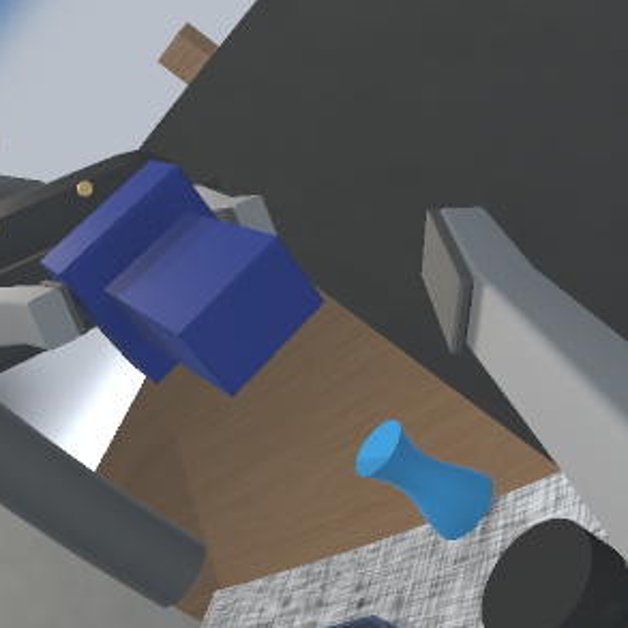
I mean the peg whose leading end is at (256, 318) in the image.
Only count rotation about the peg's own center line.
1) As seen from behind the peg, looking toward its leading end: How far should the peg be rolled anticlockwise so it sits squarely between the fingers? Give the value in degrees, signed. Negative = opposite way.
19
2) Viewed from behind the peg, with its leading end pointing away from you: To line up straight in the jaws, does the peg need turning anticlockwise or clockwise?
anticlockwise
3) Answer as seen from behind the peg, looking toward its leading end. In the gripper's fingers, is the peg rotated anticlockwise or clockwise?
clockwise
